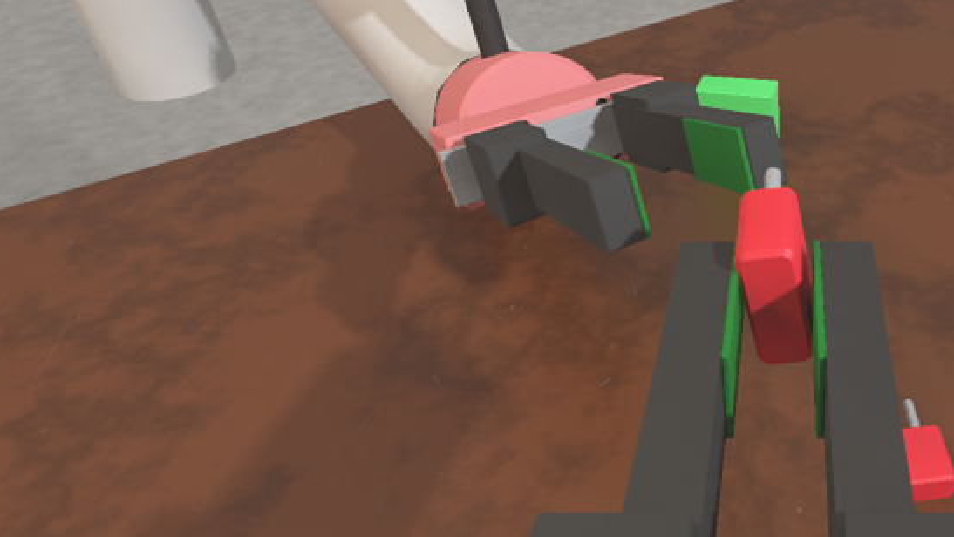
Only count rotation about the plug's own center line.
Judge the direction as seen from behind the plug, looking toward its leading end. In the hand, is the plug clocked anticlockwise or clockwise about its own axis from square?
anticlockwise

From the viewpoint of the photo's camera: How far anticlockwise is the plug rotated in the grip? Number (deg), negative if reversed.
+8
